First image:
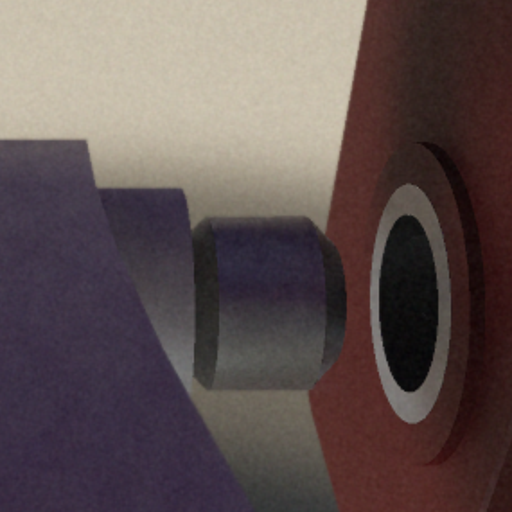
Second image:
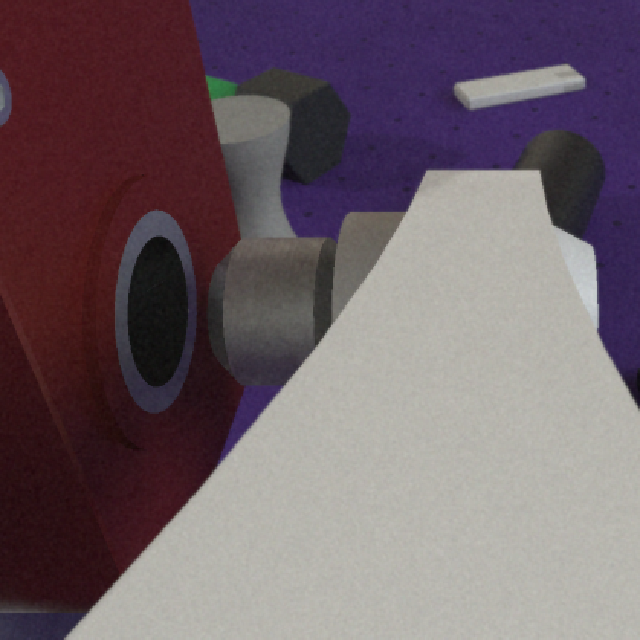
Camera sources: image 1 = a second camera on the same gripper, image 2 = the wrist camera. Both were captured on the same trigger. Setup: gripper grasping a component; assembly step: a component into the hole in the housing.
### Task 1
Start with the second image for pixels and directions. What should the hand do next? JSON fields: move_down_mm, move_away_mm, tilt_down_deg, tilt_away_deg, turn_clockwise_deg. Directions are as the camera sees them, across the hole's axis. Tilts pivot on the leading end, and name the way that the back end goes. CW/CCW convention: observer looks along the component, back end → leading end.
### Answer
{"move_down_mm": 0.0, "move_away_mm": 0.0, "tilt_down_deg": 0, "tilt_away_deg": 0, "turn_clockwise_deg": 0}
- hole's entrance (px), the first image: (406, 303)
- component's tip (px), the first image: (329, 302)
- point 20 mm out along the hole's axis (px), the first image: (192, 303)
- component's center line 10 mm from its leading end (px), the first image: (222, 303)
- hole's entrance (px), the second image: (160, 311)
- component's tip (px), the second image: (225, 311)
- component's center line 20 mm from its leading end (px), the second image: (407, 310)
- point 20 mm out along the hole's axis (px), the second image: (341, 310)
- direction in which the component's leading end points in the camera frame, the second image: [-1.00, 0.01, 0.00]
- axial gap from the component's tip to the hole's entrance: 7.2 mm
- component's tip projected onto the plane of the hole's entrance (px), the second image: (160, 311)
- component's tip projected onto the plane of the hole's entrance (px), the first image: (406, 302)
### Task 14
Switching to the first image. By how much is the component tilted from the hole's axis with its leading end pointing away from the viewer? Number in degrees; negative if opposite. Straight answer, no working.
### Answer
-0.1
